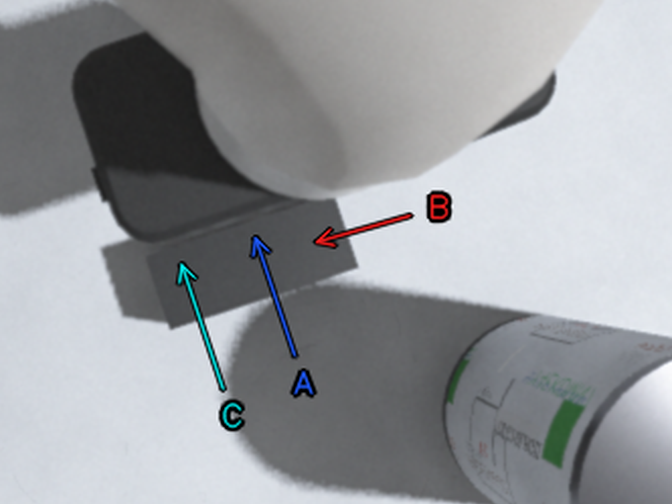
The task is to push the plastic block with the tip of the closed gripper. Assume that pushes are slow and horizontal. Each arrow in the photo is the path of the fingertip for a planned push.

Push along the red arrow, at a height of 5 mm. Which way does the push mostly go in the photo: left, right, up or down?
left

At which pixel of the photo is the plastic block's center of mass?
(249, 261)

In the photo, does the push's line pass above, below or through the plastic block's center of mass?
Through it

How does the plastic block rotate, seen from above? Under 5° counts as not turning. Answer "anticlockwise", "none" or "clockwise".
none
